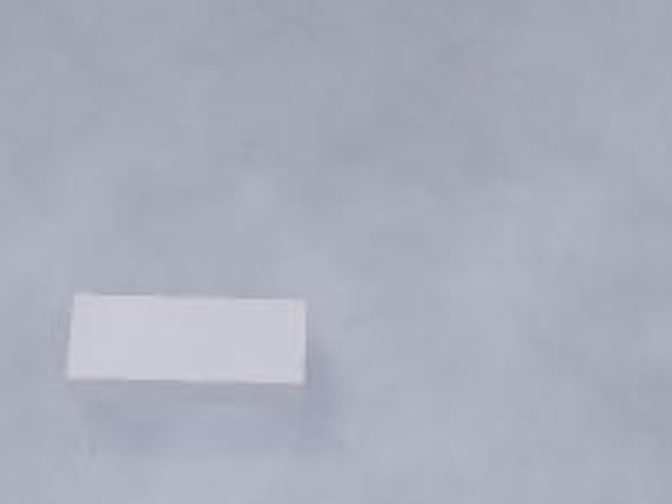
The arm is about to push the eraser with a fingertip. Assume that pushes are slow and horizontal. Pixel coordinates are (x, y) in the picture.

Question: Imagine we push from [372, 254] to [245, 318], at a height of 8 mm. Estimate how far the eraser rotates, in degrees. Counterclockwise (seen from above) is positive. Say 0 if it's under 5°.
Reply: -21
